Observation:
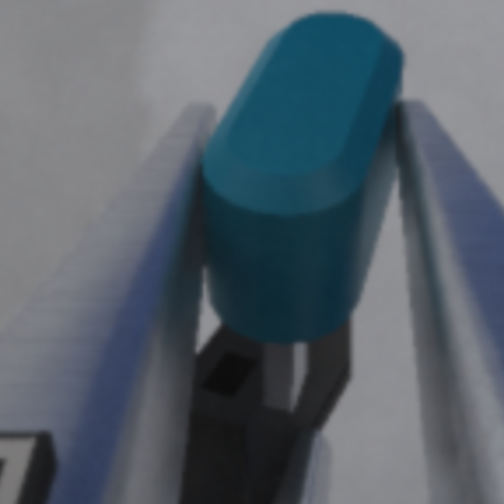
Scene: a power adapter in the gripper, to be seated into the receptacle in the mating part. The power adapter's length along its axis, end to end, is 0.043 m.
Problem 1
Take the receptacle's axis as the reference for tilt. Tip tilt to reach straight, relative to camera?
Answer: 7.4° toward the camera.
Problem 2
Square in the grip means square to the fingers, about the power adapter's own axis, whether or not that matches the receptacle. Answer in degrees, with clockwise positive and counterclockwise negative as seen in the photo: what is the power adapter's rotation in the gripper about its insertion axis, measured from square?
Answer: +15.0°
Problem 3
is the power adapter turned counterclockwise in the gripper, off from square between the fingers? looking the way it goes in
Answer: no
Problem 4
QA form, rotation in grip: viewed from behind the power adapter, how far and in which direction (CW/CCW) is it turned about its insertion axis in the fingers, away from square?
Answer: 15.0° CW
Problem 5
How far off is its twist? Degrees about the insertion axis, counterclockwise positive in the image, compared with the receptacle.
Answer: +9.8
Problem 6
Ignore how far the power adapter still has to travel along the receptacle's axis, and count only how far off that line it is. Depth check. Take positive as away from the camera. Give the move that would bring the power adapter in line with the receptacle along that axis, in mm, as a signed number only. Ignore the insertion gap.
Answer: +4.4
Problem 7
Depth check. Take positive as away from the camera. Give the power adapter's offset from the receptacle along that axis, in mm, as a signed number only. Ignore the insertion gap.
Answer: -4.4
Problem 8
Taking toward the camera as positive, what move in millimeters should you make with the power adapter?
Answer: -4.4 mm
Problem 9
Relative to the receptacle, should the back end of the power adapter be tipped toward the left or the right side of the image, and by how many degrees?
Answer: Toward the left side, 2.1 degrees
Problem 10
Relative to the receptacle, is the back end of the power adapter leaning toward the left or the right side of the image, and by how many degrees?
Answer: Toward the right side, 2.1 degrees
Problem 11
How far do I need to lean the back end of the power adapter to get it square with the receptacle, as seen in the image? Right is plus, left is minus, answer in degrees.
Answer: -2.1°
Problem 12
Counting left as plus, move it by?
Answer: 6.0 mm
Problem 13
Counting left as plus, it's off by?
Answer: -6.0 mm
